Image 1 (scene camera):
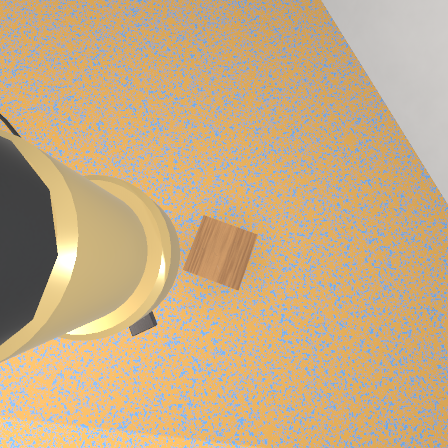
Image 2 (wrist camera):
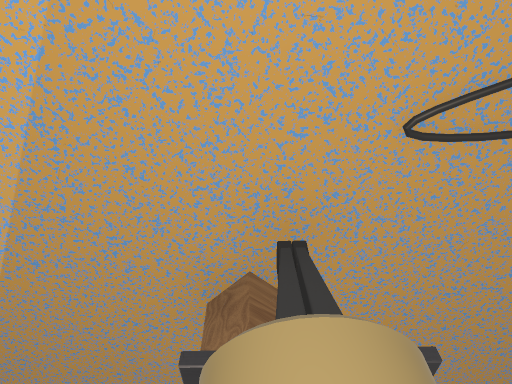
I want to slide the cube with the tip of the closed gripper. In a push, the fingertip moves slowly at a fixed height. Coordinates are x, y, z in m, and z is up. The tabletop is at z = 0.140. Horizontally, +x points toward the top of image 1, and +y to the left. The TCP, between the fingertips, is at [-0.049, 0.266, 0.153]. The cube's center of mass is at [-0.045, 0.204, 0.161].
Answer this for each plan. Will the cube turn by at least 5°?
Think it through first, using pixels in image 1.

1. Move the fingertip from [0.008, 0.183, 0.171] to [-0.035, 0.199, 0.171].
Center of mass: [220, 253]
Path: [247, 184] to [228, 238]
Looking along the push, its line passes 0.002 m left of the center of mass.
That leaves almost no lever to turn it.
Answer: No.
